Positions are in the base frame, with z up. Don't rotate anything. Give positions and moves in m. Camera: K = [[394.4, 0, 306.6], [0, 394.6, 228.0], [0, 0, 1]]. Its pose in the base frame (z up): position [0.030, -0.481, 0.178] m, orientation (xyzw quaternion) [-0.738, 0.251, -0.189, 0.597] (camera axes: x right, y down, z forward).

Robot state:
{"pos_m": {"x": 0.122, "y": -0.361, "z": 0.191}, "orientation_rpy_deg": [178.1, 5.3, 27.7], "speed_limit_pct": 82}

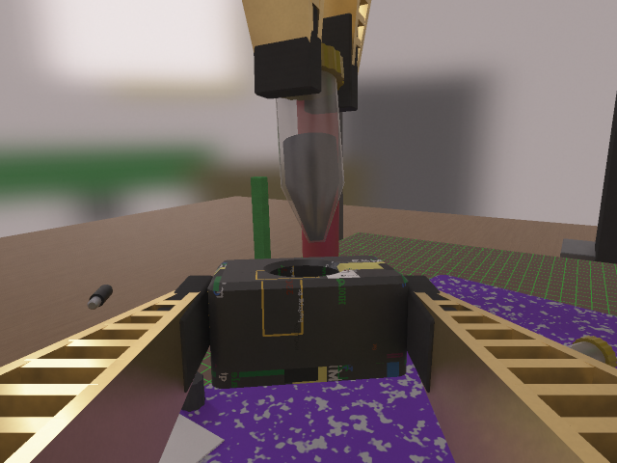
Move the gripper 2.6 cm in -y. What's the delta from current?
{"x": 0.000, "y": -0.026, "z": 0.000}
